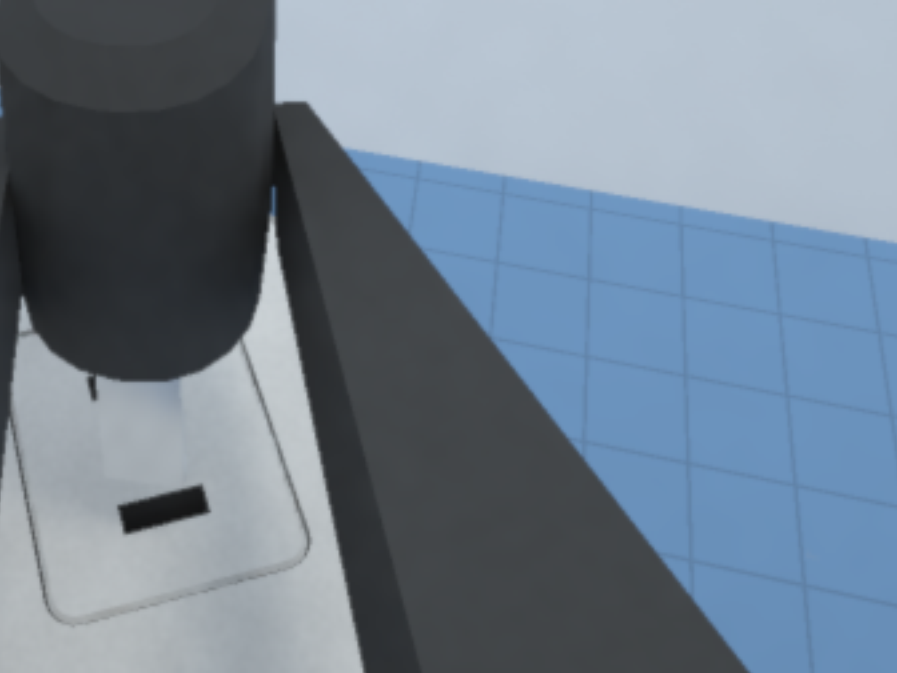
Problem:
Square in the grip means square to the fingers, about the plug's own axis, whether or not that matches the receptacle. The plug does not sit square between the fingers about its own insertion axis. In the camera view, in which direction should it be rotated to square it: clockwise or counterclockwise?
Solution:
Counterclockwise

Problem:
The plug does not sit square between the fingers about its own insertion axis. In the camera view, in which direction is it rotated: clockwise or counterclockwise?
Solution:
Clockwise

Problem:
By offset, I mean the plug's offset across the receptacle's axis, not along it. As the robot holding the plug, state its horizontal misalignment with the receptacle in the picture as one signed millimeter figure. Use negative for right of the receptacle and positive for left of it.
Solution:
-1.2 mm

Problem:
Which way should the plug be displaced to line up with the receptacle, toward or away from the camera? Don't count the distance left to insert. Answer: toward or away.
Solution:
away

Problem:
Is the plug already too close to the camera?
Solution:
Yes

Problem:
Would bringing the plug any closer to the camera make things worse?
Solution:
Yes

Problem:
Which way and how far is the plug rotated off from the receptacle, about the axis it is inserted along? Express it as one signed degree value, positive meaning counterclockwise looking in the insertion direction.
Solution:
-24°

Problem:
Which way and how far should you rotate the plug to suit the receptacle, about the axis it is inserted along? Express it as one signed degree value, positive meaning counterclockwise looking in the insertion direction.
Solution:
+24°

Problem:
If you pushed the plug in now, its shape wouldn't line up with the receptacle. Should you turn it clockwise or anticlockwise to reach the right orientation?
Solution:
Turn it anticlockwise.
